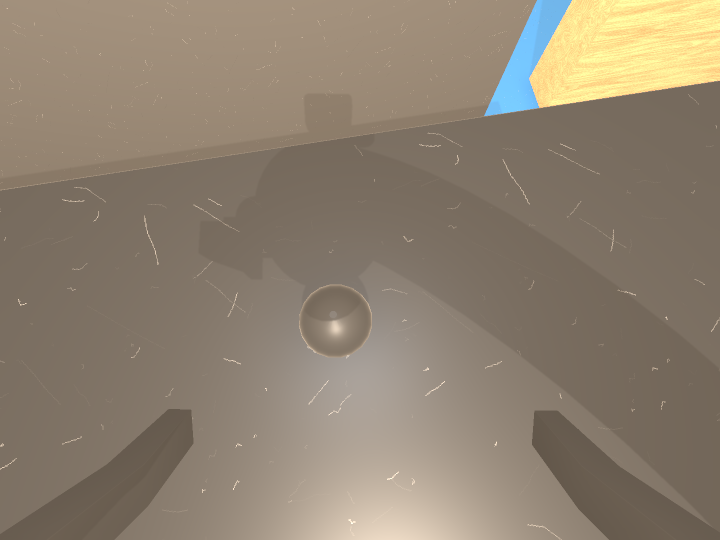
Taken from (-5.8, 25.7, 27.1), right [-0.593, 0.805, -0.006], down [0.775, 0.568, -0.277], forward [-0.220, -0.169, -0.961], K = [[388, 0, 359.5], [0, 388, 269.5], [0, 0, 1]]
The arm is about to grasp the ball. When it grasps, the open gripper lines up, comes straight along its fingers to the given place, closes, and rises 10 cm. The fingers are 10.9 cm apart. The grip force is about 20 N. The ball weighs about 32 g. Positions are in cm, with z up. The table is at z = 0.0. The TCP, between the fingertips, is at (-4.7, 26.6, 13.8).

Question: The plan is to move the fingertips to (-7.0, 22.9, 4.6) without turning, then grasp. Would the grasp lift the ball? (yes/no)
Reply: no

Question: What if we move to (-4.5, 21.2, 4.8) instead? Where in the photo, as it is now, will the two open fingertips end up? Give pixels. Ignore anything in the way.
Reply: (187, 351) and (380, 351)

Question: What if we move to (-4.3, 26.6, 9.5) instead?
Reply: (228, 423) and (485, 424)
